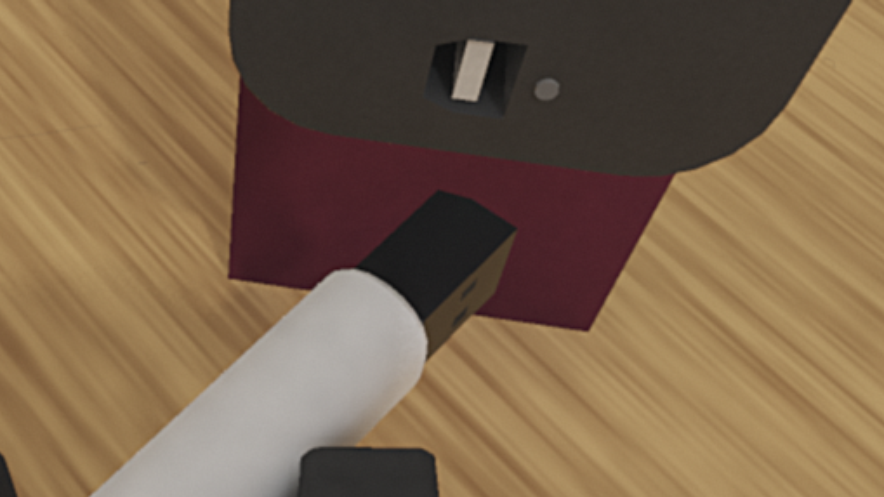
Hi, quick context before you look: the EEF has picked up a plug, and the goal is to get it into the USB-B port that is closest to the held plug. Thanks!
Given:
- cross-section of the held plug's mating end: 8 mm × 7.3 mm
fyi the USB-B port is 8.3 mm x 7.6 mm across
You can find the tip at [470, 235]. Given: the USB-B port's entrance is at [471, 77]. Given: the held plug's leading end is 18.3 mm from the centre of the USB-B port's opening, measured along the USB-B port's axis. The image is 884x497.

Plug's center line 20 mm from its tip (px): [308, 392]
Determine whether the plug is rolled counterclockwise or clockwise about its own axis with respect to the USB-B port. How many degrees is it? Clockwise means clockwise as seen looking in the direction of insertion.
1° counterclockwise
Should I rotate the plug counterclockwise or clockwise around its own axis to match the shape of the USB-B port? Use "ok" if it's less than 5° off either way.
ok
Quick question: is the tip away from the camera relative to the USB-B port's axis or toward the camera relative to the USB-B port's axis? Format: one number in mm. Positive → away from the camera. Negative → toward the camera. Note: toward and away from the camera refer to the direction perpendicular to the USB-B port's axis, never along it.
-0.2
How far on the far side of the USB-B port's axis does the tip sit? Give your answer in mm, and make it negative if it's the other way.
-0.2
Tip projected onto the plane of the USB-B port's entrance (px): [481, 76]
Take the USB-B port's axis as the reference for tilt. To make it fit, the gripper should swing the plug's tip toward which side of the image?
Left
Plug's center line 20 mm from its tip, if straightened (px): [455, 449]
